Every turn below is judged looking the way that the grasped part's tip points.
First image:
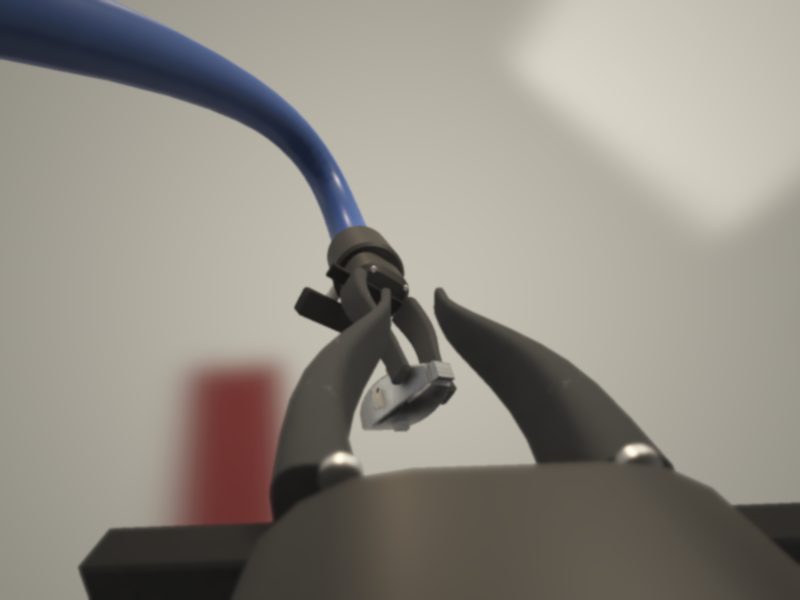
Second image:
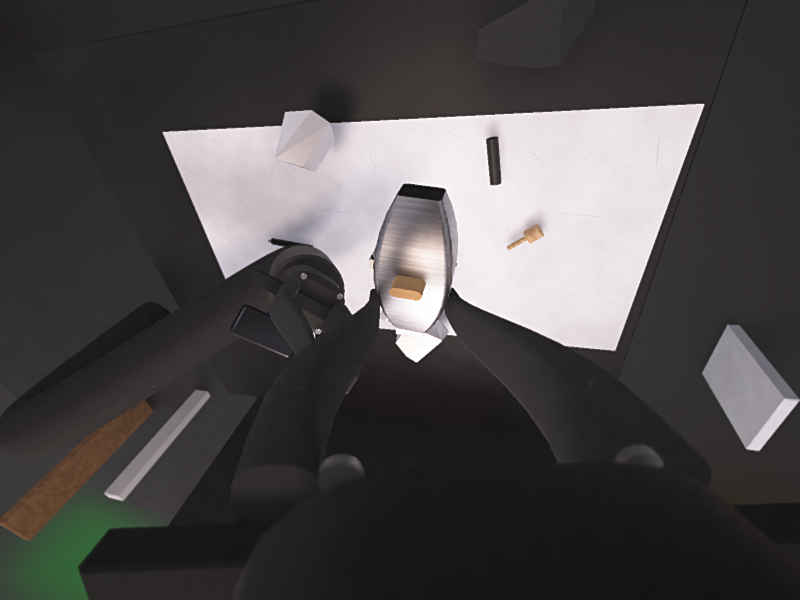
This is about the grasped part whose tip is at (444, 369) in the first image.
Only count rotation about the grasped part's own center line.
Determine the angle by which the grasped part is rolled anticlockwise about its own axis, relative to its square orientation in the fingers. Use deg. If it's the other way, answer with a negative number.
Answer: -16
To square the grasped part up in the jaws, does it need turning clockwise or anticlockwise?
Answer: anticlockwise
